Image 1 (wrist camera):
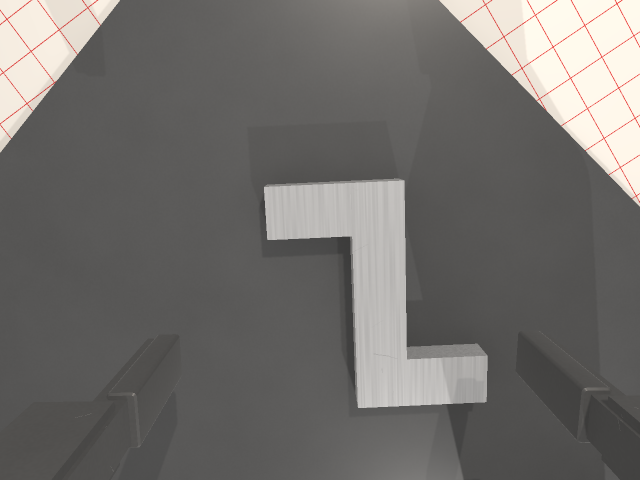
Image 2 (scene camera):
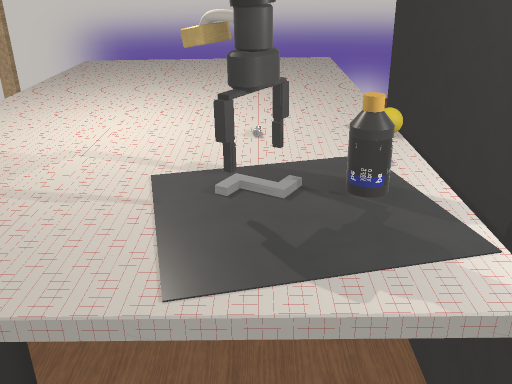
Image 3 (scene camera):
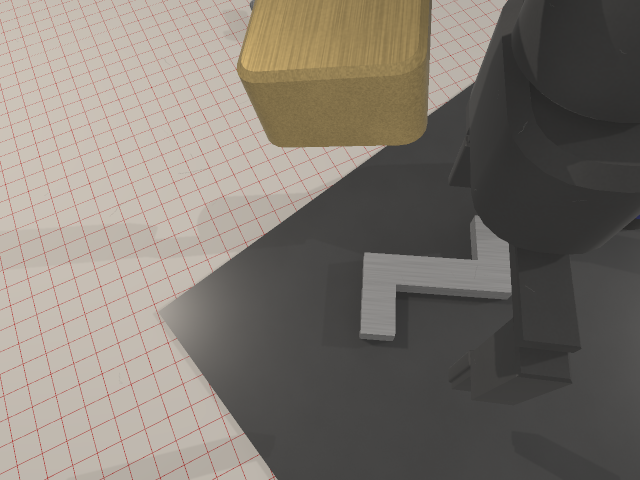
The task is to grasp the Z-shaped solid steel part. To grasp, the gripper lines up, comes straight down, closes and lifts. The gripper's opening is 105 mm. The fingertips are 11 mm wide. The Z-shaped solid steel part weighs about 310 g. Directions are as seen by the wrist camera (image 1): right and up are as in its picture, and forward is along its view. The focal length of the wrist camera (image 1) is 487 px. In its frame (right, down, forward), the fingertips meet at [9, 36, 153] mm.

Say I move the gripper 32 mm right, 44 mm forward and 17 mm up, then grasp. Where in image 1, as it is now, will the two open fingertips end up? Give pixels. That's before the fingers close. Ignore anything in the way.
[291, 288] and [550, 285]

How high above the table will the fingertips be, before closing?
6 mm

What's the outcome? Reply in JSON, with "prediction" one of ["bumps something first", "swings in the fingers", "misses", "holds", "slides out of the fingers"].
{"prediction": "holds"}

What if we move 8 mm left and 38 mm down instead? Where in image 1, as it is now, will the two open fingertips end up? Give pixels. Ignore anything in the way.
[155, 478] and [490, 473]

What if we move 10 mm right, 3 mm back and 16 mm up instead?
[211, 307] and [554, 303]
